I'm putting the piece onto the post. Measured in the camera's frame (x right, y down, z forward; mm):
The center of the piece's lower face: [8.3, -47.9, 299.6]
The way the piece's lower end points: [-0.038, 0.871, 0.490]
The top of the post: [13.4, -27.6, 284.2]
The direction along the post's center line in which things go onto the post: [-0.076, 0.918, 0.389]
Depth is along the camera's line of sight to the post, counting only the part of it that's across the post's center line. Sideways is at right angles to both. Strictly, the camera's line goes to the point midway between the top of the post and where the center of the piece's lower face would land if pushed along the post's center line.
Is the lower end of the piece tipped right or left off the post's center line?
Right

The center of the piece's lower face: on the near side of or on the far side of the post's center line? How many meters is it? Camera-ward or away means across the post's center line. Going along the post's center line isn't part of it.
Far side, 0.0216 m

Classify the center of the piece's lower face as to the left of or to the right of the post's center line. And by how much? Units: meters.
Left, 0.0073 m

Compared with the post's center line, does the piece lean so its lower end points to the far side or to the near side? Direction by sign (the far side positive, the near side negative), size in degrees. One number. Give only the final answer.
7
